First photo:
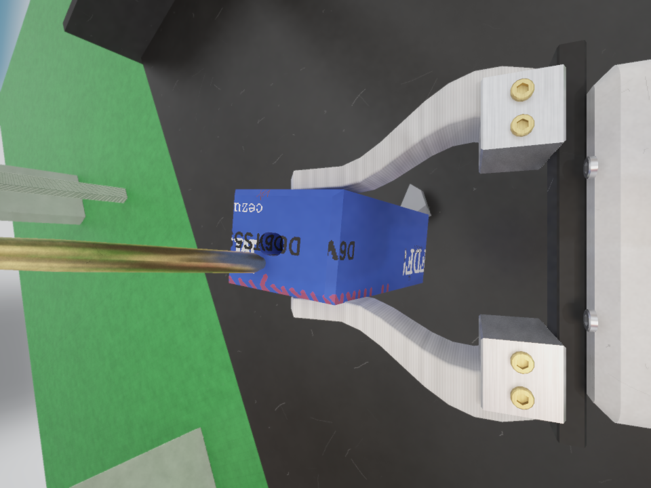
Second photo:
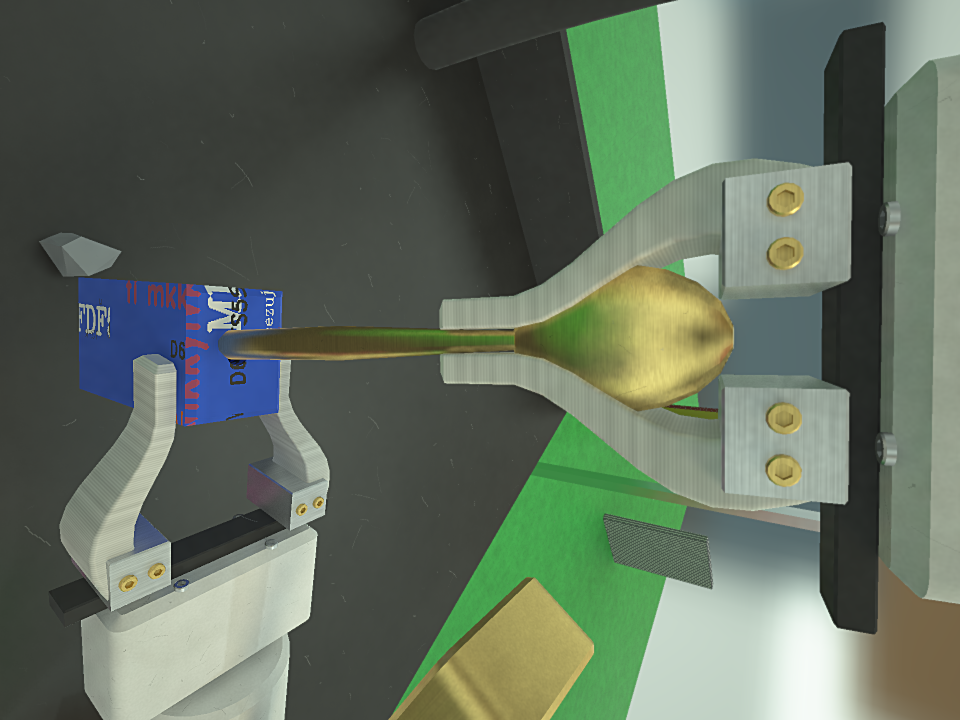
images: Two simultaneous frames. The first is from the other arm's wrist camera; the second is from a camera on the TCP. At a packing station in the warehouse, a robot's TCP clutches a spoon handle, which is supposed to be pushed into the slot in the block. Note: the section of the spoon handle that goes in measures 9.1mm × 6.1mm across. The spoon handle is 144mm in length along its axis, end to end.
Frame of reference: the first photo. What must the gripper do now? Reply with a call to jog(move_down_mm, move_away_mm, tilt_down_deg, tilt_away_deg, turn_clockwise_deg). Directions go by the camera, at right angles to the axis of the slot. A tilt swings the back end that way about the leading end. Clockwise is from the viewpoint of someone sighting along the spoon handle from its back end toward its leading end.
jog(-5.8, -2.7, 3, -6, -1)

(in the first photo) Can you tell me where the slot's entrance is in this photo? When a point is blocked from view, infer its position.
(271, 244)

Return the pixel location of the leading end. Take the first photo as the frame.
(259, 262)

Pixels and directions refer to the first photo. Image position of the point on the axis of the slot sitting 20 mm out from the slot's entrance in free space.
(220, 243)

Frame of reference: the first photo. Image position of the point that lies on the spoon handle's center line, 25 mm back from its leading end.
(184, 260)

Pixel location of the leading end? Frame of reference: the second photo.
(223, 344)

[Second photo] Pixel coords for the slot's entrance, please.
(237, 350)

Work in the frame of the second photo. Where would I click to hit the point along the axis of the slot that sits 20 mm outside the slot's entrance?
(275, 356)

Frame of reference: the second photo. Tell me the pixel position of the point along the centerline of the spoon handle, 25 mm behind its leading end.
(275, 344)

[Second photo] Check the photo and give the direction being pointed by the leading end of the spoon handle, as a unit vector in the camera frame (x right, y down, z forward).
[-0.86, -0.01, 0.52]

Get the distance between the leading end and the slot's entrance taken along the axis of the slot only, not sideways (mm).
2.2

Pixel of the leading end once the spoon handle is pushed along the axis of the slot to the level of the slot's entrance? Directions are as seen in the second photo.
(219, 344)

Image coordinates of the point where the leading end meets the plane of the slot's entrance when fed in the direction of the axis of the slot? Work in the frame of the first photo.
(264, 262)

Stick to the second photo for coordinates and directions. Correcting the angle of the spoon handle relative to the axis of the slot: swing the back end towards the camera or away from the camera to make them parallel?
towards

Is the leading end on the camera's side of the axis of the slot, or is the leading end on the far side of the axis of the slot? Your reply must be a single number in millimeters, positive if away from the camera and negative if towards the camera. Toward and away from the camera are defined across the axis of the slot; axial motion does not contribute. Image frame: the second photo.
-6.4

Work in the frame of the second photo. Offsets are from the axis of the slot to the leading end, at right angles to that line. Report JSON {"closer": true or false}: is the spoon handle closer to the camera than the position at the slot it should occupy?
{"closer": true}
